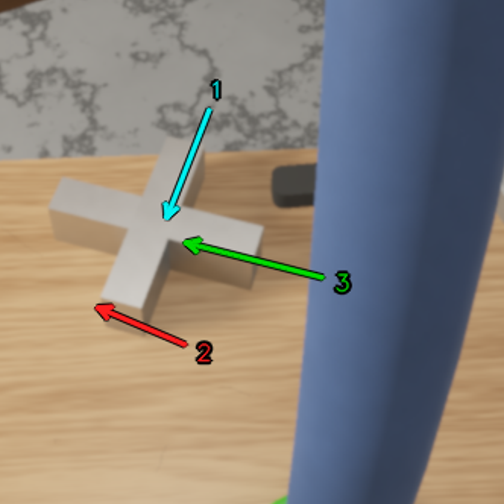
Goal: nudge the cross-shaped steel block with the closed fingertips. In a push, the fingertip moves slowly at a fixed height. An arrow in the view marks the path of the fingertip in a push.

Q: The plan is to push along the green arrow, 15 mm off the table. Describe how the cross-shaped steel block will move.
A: It slides along with almost no turn.
